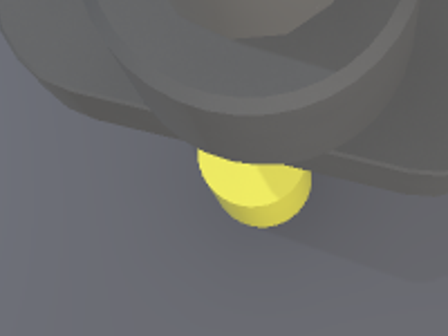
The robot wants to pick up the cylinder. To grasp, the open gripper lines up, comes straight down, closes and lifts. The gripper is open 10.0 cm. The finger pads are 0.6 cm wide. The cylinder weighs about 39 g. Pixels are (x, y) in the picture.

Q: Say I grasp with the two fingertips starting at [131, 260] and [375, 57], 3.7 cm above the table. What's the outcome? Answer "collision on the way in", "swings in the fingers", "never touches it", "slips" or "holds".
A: holds
